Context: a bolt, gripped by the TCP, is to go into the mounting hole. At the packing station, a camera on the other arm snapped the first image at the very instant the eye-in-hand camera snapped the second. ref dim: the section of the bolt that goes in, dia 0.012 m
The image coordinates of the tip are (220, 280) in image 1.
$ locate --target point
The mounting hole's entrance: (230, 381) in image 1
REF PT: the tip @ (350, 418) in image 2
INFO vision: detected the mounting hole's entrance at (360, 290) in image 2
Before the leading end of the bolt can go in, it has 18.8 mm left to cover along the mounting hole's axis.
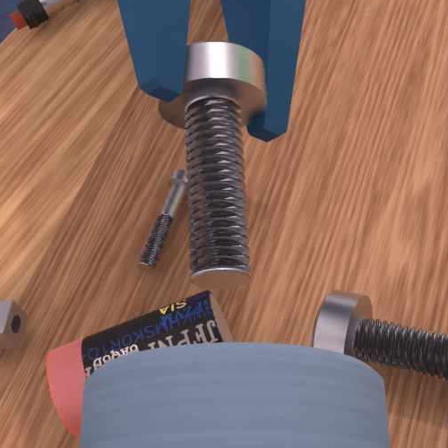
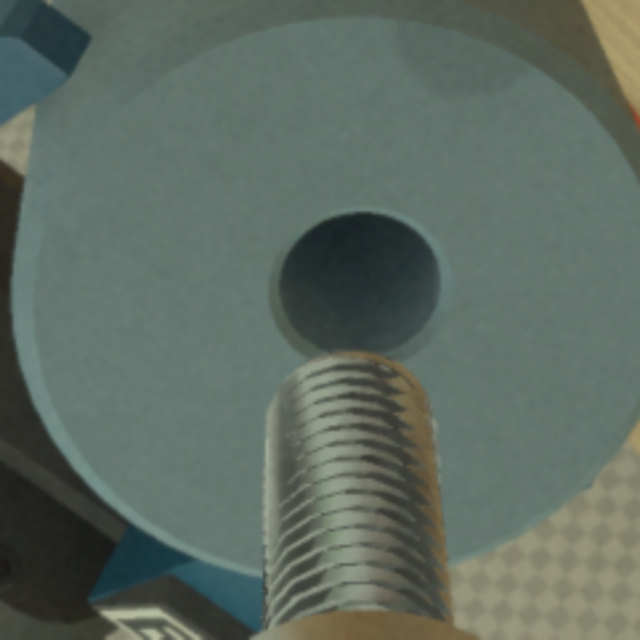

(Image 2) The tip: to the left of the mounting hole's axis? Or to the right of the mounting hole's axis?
left
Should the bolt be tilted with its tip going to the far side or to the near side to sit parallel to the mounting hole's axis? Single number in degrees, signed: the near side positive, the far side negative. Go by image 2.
0
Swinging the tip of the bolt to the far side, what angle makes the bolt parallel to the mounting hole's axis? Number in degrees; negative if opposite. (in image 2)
0
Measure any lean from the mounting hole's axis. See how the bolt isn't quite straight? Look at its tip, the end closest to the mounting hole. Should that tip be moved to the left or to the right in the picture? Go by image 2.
Left
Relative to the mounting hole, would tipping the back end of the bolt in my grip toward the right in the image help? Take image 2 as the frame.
Yes
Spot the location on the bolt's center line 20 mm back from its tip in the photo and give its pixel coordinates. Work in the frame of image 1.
(216, 184)
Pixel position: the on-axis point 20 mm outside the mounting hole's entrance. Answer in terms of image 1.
(228, 277)
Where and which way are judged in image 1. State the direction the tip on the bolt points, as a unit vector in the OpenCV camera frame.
[0.03, 0.91, -0.41]
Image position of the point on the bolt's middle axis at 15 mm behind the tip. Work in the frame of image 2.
(355, 542)
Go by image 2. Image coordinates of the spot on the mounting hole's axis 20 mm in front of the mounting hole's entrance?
(381, 425)
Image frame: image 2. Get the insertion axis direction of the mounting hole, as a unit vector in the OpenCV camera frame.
[-0.05, -0.31, 0.95]
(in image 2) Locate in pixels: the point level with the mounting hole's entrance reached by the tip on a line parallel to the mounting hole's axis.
(333, 292)
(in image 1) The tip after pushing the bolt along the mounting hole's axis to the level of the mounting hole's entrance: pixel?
(221, 380)
